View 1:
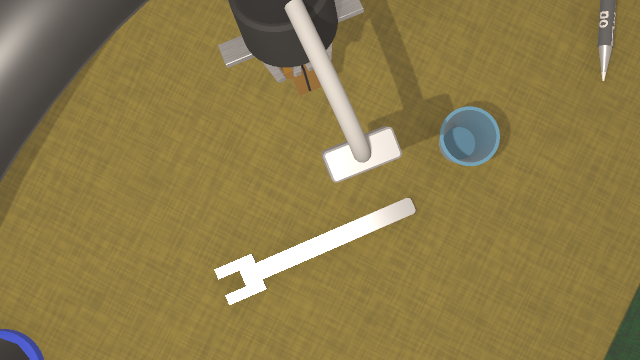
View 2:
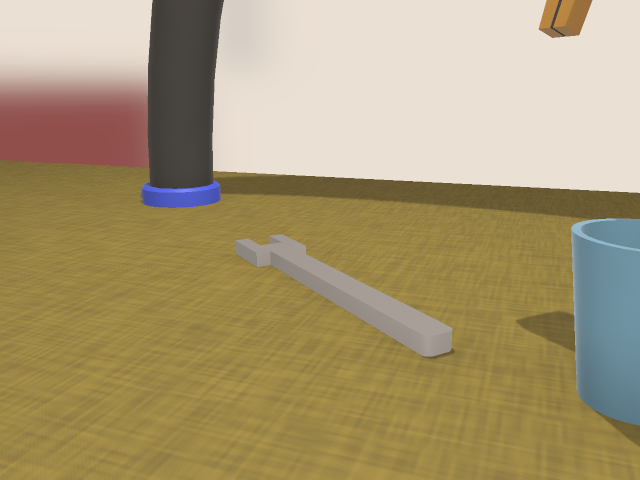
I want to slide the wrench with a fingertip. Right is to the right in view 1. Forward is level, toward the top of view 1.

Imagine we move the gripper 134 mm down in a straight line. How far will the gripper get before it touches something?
All the way
